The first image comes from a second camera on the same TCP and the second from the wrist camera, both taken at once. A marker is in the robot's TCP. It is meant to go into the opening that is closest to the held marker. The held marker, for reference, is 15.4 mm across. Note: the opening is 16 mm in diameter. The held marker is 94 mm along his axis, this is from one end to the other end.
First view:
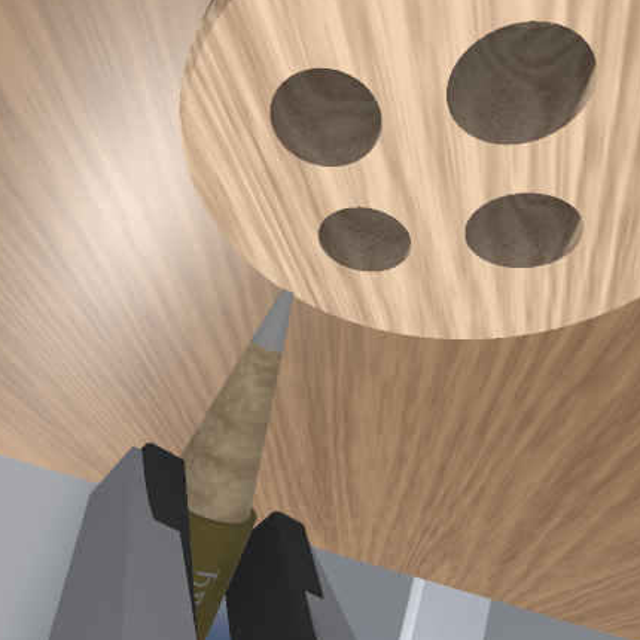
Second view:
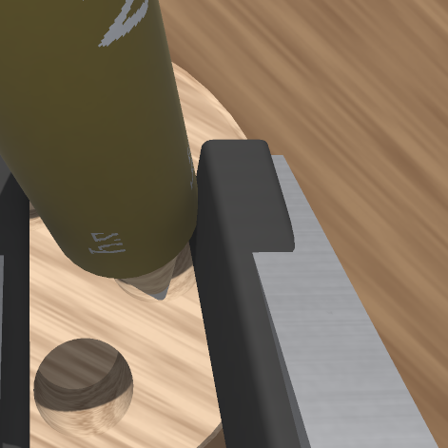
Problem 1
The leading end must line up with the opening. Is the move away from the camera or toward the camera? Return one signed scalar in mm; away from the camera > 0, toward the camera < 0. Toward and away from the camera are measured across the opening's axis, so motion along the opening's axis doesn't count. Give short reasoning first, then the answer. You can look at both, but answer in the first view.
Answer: The first view: leading end at (288, 290), opening at (324, 121)
The second view: leading end at (160, 294), opening at (157, 253)
Let g be the gap along the axis, d the offset away from the first view's camera, and s the offset to the right in the first view
s ≈ 3.2 mm
In the first view it looks 19.3 mm out along the axis: 0.68 g + 0.74 d - 0.02 s = 19.3
In the second view it looks 4.4 mm out along the axis: 0.24 g - 0.96 d - 0.14 s = 4.4
Solving: g = 26.7 mm, d = 1.6 mm
=> -1.6
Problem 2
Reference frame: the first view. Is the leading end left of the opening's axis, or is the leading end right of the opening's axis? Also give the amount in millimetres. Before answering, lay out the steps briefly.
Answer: Leading end at (288, 290), opening at (324, 121)
Gap along the axis ≈ 26.8 mm
Pushed straight in, it lands at (342, 138)
Its miss has a component of 22.3 px right
Scale that way ≈ 7.04 px/mm
Offset = 22.3 / 7.04 = 3.2 mm
=> right, 3.2 mm
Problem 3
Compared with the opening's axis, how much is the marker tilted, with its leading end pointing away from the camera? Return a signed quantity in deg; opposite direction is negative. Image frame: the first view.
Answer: -34
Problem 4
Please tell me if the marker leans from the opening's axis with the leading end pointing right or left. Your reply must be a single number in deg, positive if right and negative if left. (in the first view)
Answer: +1
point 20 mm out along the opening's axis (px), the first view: (283, 233)
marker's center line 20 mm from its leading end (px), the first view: (233, 430)
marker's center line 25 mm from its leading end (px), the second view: (132, 225)
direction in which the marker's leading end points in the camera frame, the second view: [0.17, 0.49, 0.85]
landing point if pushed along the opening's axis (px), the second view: (134, 253)
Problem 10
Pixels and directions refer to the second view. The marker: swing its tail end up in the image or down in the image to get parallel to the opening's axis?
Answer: down
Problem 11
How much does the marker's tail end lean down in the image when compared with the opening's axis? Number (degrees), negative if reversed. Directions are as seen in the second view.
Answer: -30
